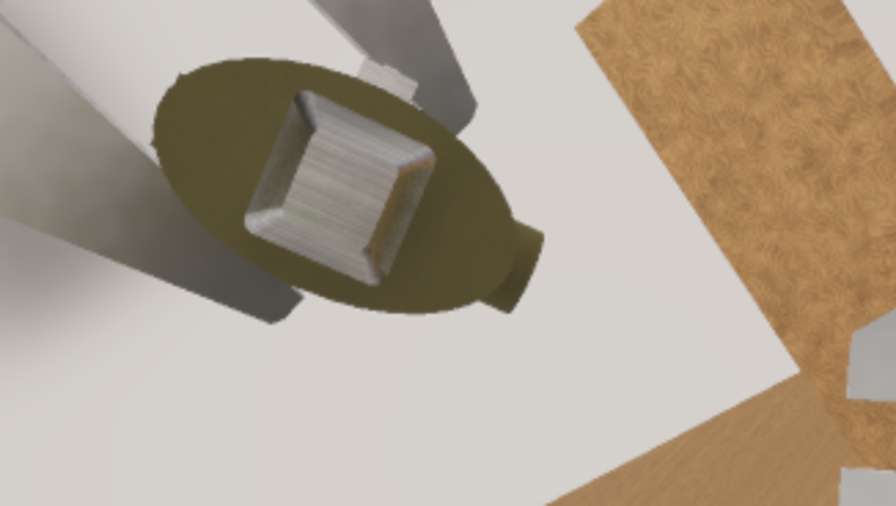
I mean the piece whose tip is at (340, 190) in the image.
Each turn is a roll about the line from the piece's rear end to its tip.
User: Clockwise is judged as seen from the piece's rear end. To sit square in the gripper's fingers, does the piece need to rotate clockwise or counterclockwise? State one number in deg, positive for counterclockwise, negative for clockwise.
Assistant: +20
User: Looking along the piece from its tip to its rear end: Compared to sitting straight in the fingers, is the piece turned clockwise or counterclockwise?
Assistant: Counterclockwise
